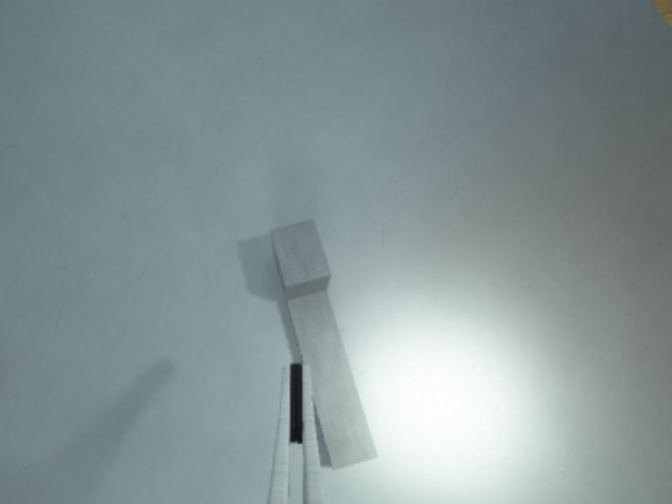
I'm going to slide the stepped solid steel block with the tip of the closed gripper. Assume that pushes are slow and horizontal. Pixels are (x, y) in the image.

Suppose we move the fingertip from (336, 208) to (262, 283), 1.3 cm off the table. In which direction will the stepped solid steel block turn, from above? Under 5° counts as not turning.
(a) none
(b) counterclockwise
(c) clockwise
b
